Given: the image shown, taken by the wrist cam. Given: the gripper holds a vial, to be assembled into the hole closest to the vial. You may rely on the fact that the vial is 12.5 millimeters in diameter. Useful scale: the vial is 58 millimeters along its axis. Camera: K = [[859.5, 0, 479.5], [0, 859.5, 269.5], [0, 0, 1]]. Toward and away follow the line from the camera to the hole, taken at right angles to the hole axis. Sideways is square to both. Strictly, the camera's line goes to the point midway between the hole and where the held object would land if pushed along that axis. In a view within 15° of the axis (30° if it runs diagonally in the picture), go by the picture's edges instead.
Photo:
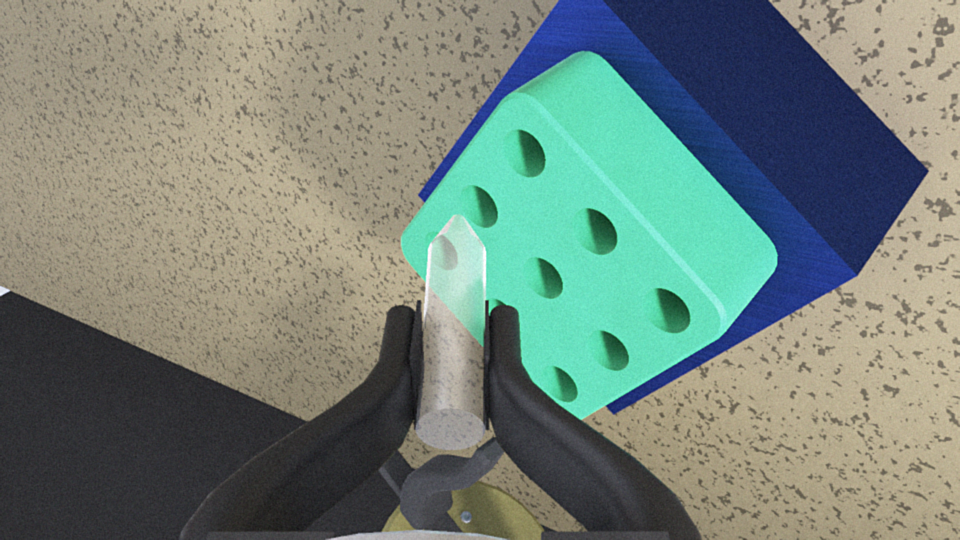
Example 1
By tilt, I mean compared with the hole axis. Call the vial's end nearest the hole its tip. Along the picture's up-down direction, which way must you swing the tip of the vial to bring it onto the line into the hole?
Downward
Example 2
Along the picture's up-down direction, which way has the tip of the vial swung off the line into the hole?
Upward
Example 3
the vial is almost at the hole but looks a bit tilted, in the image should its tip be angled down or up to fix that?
its tip should be angled down.
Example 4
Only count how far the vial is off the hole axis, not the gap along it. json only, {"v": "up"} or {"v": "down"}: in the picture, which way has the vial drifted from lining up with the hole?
{"v": "down"}
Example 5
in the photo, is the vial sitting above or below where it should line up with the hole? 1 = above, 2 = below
2
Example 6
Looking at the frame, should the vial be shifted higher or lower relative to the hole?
Higher
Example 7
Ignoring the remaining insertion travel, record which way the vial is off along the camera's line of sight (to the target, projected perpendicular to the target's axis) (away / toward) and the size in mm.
Toward, 2.9 mm
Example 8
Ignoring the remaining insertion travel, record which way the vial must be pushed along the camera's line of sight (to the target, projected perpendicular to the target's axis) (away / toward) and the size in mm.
Away, 2.9 mm
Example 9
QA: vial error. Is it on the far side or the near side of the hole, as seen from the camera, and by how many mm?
Near side, 2.9 mm
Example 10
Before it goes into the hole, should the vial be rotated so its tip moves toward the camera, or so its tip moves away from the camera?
It should be rotated so its tip moves toward the camera.
